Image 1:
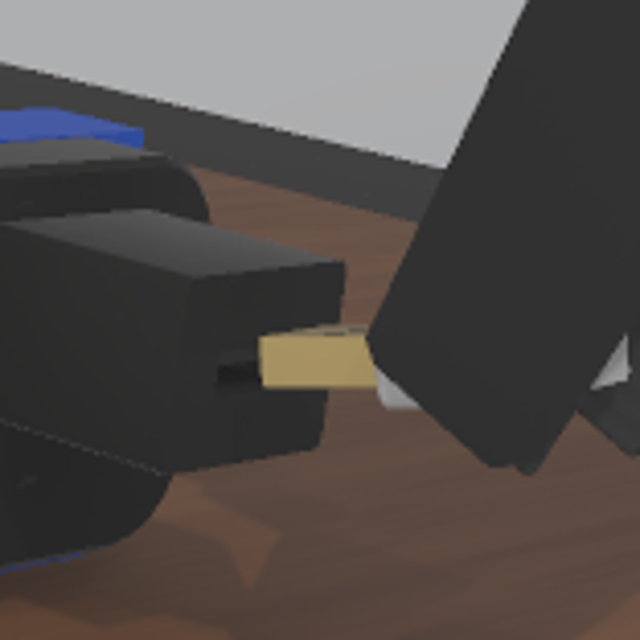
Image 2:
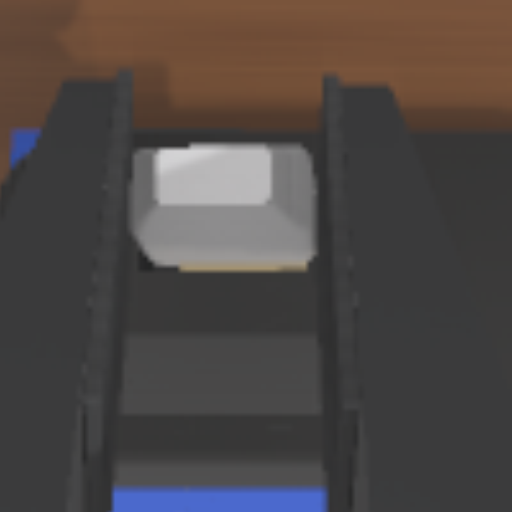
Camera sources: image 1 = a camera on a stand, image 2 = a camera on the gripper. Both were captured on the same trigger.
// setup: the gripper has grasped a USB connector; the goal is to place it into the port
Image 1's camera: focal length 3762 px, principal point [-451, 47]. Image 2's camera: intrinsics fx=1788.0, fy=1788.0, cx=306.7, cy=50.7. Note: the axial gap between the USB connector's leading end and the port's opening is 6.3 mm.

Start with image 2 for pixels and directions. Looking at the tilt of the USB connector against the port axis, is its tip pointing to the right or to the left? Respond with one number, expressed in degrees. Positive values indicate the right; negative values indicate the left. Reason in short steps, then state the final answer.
Tip at [243, 247]
20 mm back along its center line: [224, 202]
If it were straight, that would be at [242, 150]
The difference has a component of 19.8 px to the left
At about 11.68 px/mm, that's 19.8 / 11.68 = 1.7 mm
Its back end leans asin(1.7 / 20) = 5° that way, so its tip points to the right
=> 5
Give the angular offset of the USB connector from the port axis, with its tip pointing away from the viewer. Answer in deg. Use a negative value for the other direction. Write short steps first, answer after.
If it were straight, the USB connector would be seen about 25° from end-on
It's seen about 12° from end-on
Its back end leans 25 - 12 = 13° toward the viewer, so its tip points away from the viewer
=> 13
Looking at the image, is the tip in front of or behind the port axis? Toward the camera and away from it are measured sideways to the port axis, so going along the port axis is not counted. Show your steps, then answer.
Image 2: tip at [243, 247], port at [201, 247]
Image 1: tip at [292, 356], port at [257, 365]
Let g be the gap along the axis, d the offset away from image 2's camera, and s the offset to the right in image 2
s ≈ 4.1 mm
In image 2 it looks -0.3 mm out along the axis: 0.42 g + 0.91 d - 0.02 s = -0.3
In image 1 it looks 2.8 mm out along the axis: 0.85 g + 0.15 d - 0.5 s = 2.8
Solving: g = 6.3 mm, d = -3.1 mm
=> in front
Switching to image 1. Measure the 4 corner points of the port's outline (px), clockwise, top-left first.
[221, 344], [299, 333], [291, 386], [213, 399]
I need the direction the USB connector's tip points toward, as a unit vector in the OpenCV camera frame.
[-0.76, 0.05, 0.65]
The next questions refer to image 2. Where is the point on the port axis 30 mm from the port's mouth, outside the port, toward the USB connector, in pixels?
[191, 100]
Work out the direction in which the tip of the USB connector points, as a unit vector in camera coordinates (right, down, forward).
[0.05, 0.30, 0.95]
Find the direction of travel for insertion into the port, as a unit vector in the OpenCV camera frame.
[-0.02, 0.51, 0.86]
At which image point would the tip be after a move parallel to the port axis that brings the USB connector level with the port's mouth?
[244, 274]
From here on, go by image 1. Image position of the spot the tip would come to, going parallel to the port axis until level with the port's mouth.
[235, 339]
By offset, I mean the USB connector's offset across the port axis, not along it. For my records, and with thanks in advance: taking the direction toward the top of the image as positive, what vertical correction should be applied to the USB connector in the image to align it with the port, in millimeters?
-1.8 mm
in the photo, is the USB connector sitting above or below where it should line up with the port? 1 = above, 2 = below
1
